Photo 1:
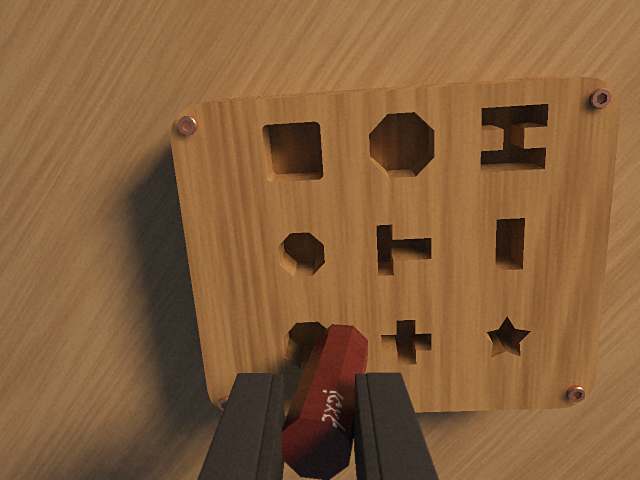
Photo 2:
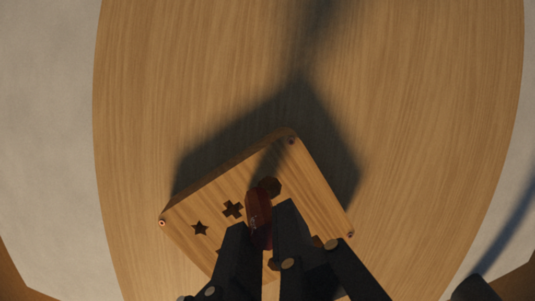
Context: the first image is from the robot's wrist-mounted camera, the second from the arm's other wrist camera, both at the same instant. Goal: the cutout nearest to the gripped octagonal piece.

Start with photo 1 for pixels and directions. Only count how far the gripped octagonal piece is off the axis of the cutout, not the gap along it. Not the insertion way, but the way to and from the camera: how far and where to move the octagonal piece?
1.8 mm farther from the camera

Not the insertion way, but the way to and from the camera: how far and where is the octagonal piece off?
1.8 mm too close to the camera

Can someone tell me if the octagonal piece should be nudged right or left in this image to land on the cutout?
It should be nudged left.

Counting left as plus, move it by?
10.0 mm

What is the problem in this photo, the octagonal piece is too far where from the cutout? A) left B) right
B

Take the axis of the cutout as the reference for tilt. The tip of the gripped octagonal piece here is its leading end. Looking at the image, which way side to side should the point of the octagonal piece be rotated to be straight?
Left

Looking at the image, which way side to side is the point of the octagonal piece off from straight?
Right
